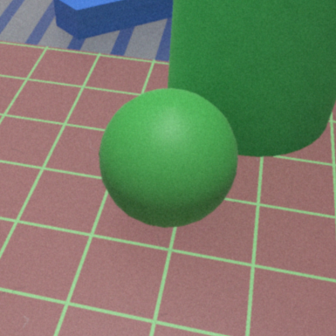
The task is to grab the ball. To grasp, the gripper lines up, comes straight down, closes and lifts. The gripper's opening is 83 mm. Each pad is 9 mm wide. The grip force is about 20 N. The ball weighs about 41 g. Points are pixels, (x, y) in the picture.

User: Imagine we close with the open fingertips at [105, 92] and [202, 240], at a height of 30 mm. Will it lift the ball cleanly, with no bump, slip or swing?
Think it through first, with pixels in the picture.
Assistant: Way in: clear.
The fingers overlap it by 20 mm from their tips.
Width at the pads: 48 mm
Once gripped, the pads press on it about 20° from head-on.
Weight: about 41 g
Center of mass: [167, 158], 9 mm horizontally from the middle of where it's gripped
The pads can hold that.
Answer: Yes
